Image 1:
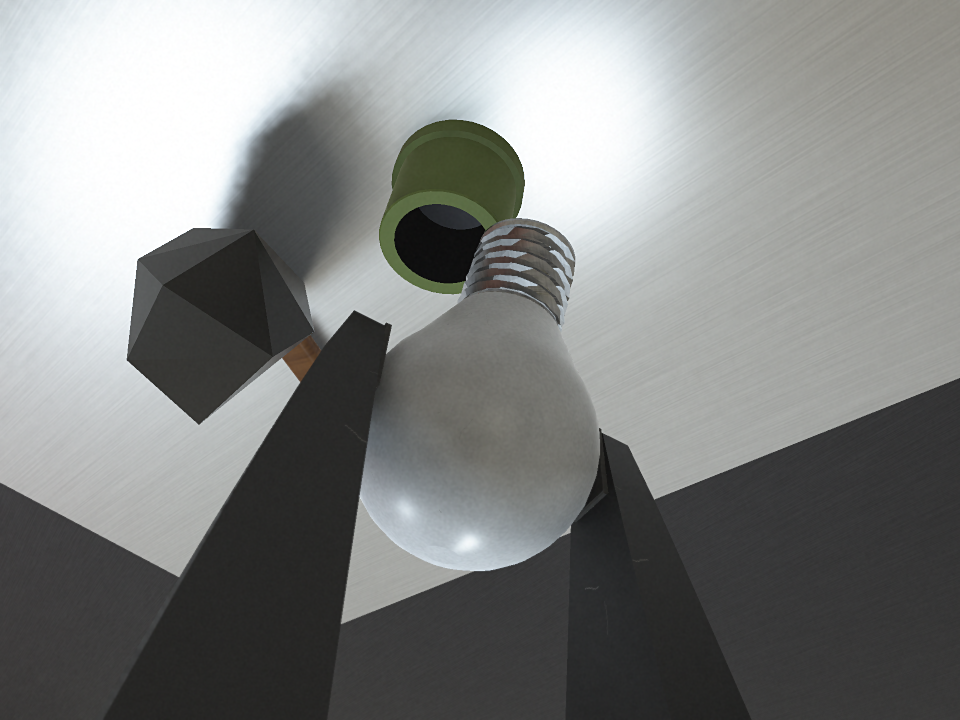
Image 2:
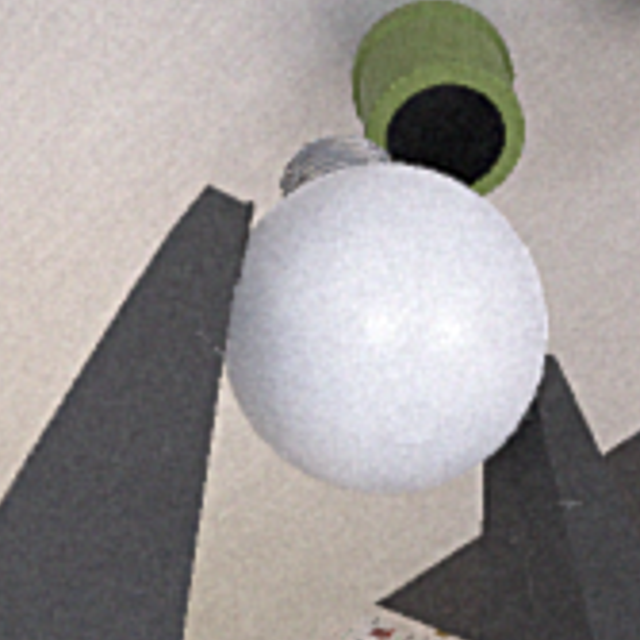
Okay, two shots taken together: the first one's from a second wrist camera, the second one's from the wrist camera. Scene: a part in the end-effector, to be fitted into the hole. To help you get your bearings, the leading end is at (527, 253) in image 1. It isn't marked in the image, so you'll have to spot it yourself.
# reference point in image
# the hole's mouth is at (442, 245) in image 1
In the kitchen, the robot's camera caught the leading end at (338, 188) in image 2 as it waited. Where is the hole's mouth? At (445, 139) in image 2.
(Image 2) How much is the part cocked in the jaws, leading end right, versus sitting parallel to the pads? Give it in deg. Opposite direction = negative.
-3

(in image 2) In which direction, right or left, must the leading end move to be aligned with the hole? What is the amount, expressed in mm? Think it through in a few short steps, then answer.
Leading end at (338, 188), hole at (445, 139)
Gap along the axis ≈ 9.2 mm
Pushed straight in, it lands at (337, 167)
Its miss has a component of 111.1 px left
Scale that way ≈ 4.57 px/mm
Offset = 111.1 / 4.57 = 24.3 mm
So: 24.3 mm right

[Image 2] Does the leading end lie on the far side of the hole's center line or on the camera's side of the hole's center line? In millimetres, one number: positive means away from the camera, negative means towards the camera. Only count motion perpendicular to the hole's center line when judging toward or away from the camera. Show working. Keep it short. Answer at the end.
Image 2: leading end at (338, 188), hole at (445, 139)
Image 1: leading end at (527, 253), hole at (442, 245)
Let g be the gap along the axis, d the offset away from image 2's camera, and s the offset to the right in image 2
s ≈ -24.3 mm
In image 2 it looks 4.7 mm out along the axis: 0.48 g + 0.87 d + 0.1 s = 4.7
In image 1 it looks -3.7 mm out along the axis: 0.62 g - 0.73 d + 0.29 s = -3.7
Solving: g = 9.1 mm, d = 3.2 mm
So: 3.2

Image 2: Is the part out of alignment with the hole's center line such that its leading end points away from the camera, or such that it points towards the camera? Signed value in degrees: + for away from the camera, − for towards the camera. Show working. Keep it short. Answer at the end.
Leading end at (338, 188)
50 mm back along its center line: (375, 304)
If it were straight, that would be at (344, 336)
The difference has a component of 25.7 px towards the camera
At about 4.71 px/mm, that's 25.7 / 4.71 = 5.5 mm
Its back end leans asin(5.5 / 50) = 6° that way, so its leading end points away from the camera
So: 6

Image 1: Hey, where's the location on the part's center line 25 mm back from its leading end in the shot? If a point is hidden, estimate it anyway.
(506, 327)

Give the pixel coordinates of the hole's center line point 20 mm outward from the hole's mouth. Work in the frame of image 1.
(429, 292)

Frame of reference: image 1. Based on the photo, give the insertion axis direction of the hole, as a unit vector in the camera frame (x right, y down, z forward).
[0.13, -0.69, 0.71]

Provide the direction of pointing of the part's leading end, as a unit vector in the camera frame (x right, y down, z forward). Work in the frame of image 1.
[0.23, -0.76, 0.60]

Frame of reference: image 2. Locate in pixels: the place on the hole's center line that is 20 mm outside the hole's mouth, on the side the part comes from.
(456, 186)

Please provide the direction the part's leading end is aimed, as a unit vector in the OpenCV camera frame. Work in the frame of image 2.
[-0.15, -0.43, 0.89]

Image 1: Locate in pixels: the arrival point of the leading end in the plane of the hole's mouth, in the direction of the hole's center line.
(530, 232)

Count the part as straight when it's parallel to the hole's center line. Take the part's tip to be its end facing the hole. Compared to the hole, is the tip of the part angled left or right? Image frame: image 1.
Right.

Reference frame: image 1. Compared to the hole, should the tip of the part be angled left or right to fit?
Left.
